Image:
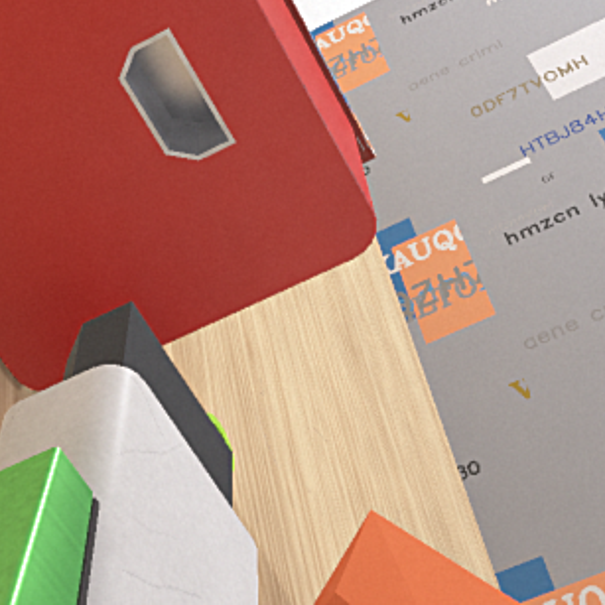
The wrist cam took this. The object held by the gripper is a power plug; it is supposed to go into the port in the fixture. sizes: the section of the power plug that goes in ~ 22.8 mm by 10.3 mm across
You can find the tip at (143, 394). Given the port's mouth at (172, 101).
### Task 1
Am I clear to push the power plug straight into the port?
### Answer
Yes. It's lined up and straight, so guide it straight in.
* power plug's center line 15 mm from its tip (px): (133, 486)
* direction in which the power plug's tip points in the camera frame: [0.02, -0.41, 0.91]
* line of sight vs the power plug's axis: 37°
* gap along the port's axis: 87 mm
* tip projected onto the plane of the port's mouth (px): (172, 101)
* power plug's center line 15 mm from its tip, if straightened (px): (134, 486)
